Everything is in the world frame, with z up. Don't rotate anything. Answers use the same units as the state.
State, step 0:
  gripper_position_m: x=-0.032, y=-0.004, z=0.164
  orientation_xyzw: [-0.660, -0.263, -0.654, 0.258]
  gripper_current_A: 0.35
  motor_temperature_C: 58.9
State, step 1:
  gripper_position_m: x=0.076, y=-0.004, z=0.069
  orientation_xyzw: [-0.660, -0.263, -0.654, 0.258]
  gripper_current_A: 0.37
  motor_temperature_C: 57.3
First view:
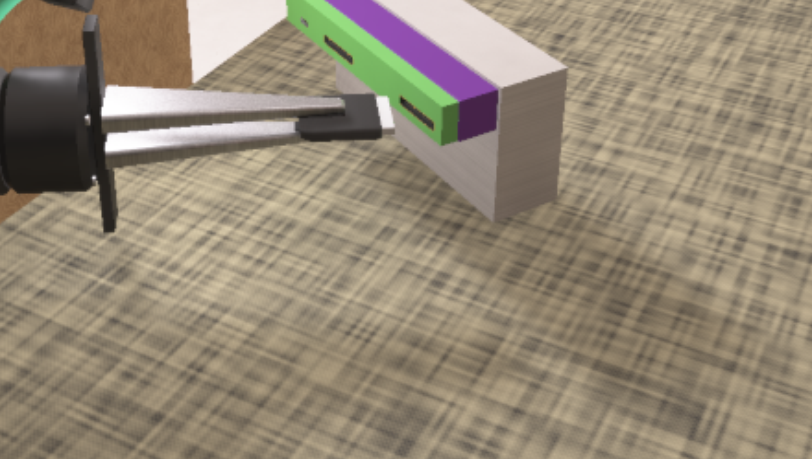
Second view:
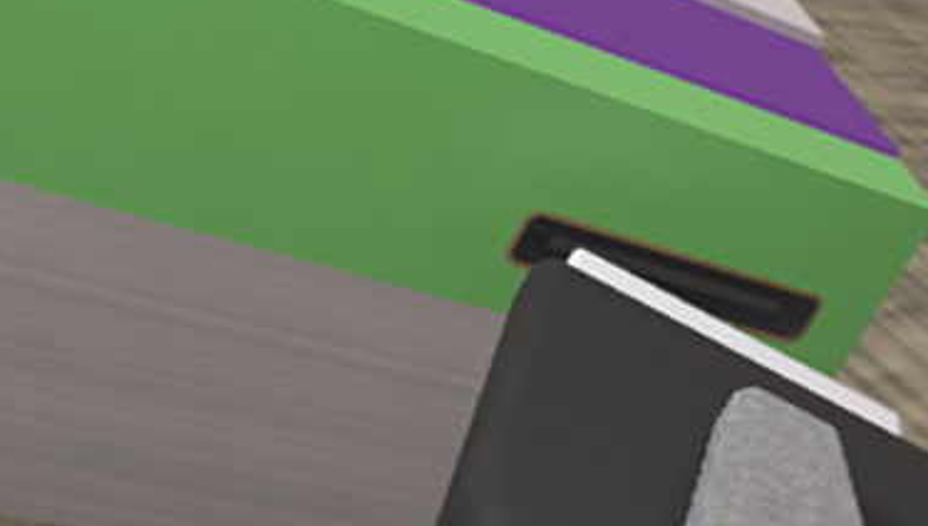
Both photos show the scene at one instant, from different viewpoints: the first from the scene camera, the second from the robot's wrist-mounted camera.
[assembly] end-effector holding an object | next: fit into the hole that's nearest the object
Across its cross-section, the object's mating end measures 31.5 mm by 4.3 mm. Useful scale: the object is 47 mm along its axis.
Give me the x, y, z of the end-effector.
x=0.076, y=-0.004, z=0.069
